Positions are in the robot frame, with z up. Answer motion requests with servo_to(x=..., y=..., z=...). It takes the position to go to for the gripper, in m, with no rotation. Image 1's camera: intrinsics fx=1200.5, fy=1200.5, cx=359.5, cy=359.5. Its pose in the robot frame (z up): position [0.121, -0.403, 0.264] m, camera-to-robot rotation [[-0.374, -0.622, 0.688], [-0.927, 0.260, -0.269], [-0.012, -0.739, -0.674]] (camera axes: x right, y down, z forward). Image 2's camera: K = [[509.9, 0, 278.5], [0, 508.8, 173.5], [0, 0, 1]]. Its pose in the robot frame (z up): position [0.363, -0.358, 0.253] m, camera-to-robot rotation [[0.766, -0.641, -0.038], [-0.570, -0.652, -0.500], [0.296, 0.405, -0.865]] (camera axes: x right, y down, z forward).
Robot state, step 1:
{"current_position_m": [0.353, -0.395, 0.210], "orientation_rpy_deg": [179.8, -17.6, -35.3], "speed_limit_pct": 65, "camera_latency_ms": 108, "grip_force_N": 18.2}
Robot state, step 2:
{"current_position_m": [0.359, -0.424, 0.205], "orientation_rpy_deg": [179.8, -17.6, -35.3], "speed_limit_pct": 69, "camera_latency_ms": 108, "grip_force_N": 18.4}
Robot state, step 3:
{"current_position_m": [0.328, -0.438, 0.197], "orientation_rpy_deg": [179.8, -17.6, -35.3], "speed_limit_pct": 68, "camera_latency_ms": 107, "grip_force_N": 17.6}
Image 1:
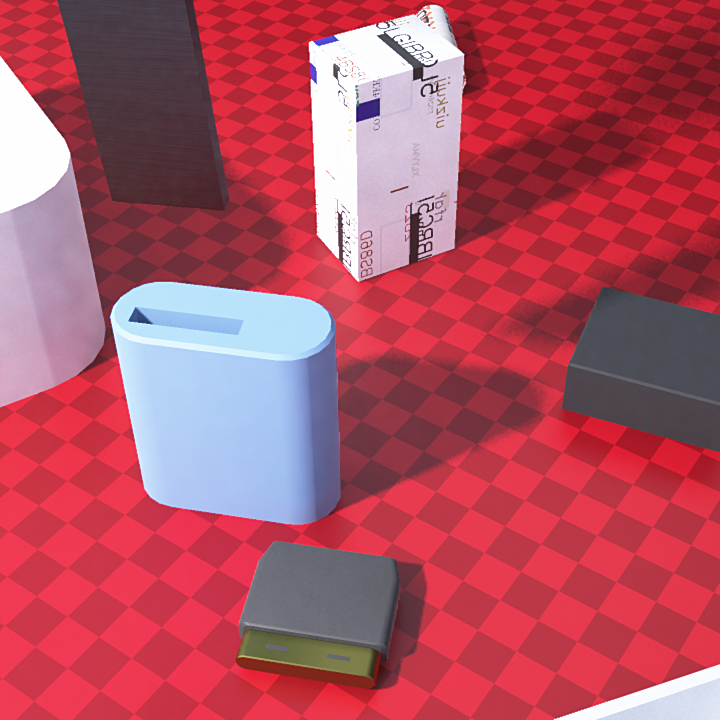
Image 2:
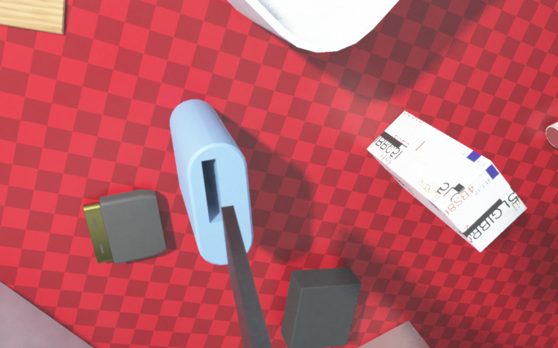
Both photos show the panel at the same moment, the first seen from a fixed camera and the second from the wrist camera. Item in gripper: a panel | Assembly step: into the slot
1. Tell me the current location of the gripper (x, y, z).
[0.328, -0.438, 0.197]

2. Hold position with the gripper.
servo_to(x=0.328, y=-0.438, z=0.197)
